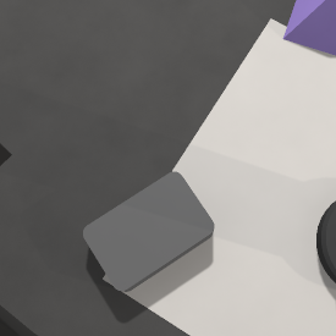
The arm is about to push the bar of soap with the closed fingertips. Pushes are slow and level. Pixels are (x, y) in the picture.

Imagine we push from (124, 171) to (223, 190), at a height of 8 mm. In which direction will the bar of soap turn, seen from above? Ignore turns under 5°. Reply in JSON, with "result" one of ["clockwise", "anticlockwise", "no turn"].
{"result": "clockwise"}
